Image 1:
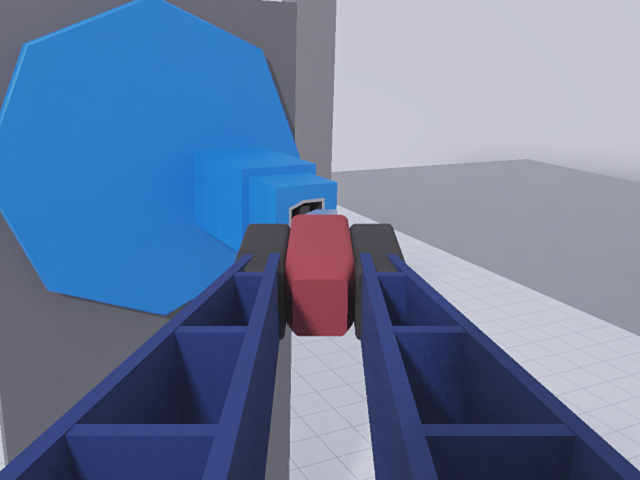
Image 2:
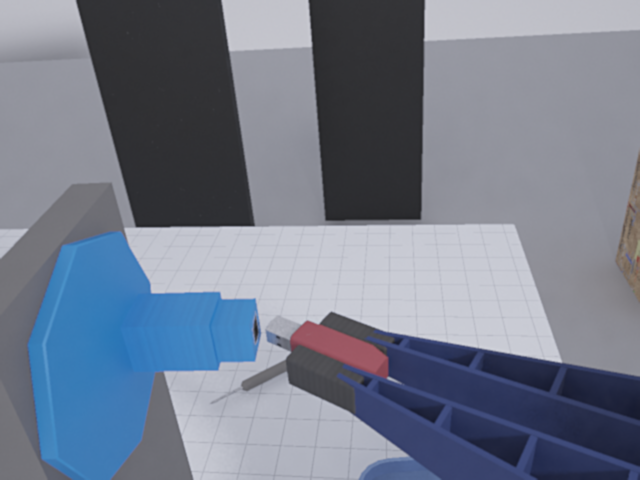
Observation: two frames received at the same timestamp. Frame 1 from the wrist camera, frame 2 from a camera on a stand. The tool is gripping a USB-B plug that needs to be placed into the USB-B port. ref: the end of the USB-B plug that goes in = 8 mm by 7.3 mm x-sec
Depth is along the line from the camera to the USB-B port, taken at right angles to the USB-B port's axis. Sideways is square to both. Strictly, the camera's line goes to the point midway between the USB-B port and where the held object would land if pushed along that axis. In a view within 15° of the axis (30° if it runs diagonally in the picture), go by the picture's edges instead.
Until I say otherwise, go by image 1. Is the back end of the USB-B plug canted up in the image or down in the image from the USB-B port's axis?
down

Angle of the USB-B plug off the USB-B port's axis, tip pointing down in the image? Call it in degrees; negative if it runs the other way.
-15
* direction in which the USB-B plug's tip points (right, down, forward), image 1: [0.00, -0.30, 0.95]
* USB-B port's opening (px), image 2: x=255, y=329
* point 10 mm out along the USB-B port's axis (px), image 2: x=283, y=329
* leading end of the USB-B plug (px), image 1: x=319, y=227
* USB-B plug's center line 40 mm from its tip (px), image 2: x=371, y=370

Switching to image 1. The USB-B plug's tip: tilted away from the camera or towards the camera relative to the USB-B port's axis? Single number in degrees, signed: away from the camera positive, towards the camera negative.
27

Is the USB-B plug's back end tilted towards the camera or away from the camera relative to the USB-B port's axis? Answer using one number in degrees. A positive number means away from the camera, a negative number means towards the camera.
-27

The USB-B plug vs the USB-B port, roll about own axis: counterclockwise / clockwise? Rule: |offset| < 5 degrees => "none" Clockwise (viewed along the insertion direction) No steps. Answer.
none
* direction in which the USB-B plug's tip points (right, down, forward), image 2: [-0.83, -0.26, 0.50]
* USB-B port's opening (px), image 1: x=306, y=221
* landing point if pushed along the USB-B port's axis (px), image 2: x=255, y=329
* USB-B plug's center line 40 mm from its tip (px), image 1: x=319, y=299
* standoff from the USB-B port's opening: 6 mm
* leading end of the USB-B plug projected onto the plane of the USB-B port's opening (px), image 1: x=306, y=221
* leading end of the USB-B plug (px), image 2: x=271, y=329

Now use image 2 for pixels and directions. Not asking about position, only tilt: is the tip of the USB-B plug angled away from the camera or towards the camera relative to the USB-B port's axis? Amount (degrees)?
away, 23 degrees

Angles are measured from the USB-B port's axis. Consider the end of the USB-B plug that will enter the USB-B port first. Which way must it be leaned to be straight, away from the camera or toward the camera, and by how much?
Toward the camera, 23°
